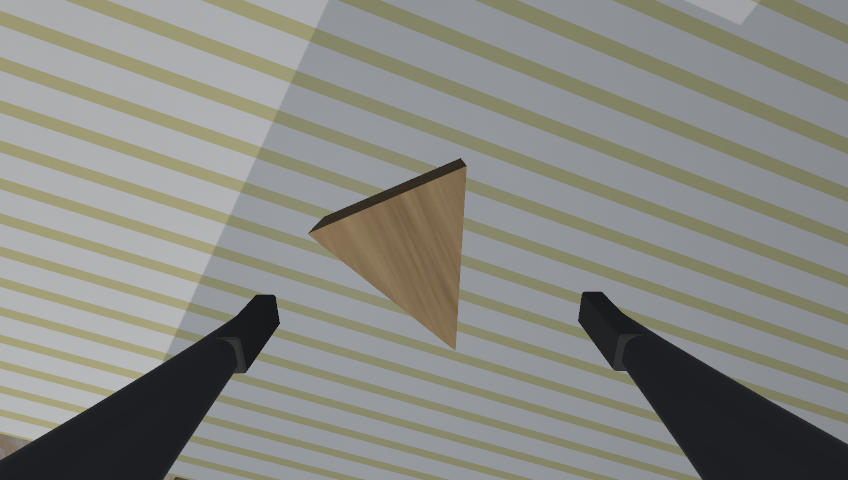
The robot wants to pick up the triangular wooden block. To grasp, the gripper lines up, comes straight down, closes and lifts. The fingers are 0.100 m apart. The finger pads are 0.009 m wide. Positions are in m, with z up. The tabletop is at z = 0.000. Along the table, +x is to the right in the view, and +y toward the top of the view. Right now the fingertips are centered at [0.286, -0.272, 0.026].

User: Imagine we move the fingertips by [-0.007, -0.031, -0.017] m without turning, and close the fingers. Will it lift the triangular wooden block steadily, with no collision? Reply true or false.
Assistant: false
